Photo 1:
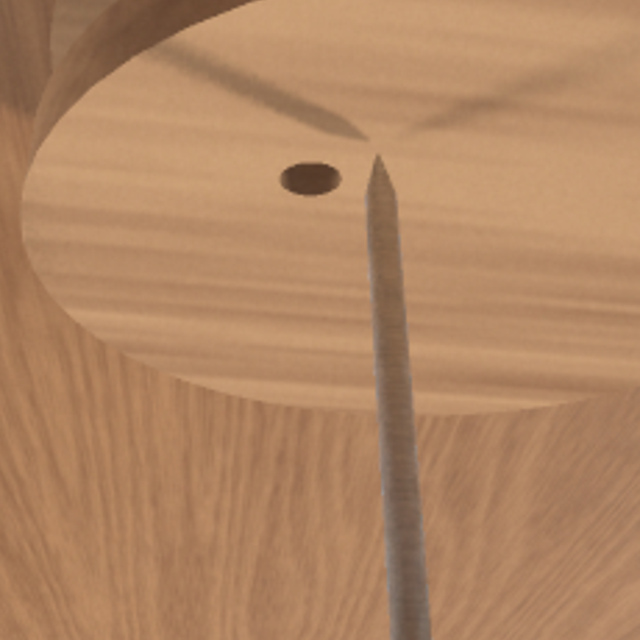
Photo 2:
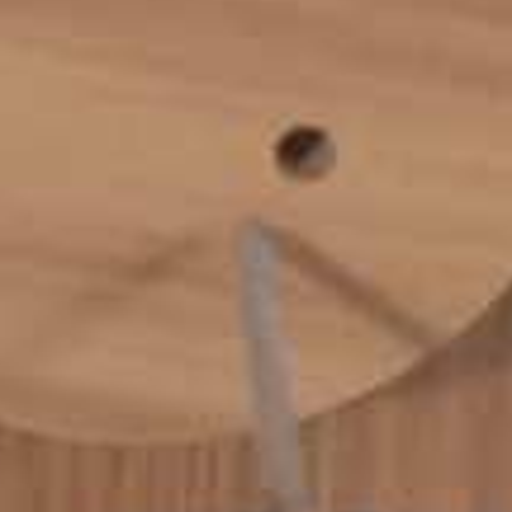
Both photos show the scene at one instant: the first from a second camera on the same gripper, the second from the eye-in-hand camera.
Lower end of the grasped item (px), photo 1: [377, 155]
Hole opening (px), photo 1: [310, 179]
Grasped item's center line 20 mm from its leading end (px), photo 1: [395, 415]
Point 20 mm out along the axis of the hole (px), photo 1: [316, 428]
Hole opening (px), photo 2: [305, 155]
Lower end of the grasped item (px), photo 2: [242, 218]
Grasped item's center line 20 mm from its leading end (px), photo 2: [266, 371]
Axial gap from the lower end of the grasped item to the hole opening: 1.0 mm
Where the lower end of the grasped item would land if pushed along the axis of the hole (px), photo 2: [241, 212]
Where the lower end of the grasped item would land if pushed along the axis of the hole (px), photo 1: [377, 144]
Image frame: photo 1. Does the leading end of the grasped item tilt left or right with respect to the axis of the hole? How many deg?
0°
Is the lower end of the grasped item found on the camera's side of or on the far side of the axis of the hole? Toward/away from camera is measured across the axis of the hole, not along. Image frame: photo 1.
Camera's side
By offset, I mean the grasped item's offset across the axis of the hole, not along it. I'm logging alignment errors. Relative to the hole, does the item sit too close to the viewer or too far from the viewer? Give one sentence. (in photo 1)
It sits too close to the viewer.
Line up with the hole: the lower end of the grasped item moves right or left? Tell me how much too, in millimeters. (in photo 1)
5.3 mm left
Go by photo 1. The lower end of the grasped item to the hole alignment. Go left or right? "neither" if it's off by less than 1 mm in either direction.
Left
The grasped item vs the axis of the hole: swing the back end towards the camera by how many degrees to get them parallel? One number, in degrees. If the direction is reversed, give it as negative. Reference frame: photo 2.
0
